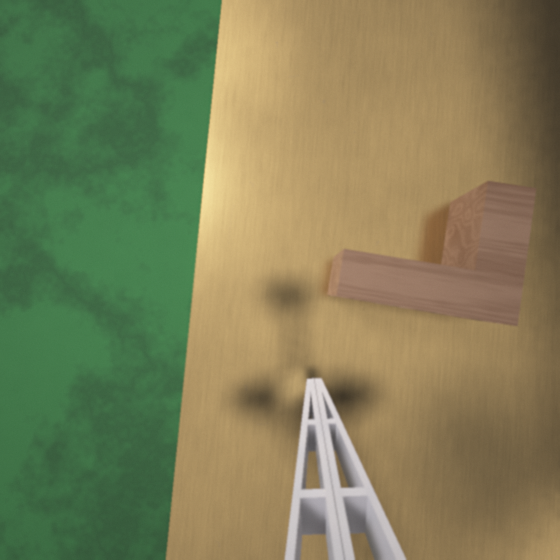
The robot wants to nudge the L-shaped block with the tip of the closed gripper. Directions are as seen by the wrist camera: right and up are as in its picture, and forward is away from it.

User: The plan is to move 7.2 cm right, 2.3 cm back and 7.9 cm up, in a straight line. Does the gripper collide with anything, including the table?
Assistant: Yes

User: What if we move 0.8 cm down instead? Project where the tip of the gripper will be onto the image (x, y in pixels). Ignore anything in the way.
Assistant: (314, 406)
